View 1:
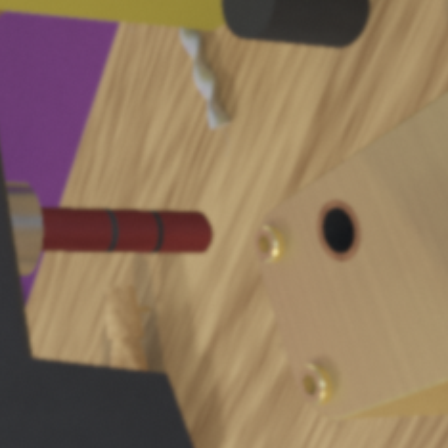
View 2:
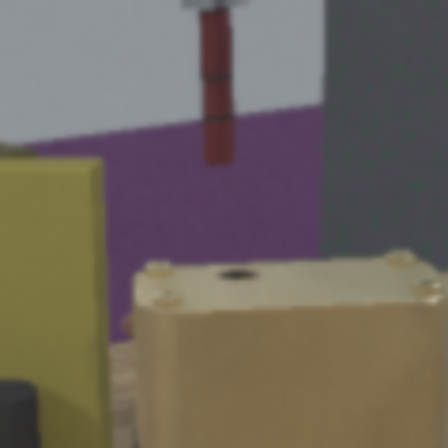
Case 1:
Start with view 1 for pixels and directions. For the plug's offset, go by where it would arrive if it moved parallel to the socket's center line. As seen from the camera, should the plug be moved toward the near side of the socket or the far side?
near
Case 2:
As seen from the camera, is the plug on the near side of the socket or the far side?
far
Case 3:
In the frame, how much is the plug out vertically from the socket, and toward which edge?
0.8 mm, toward the bottom edge
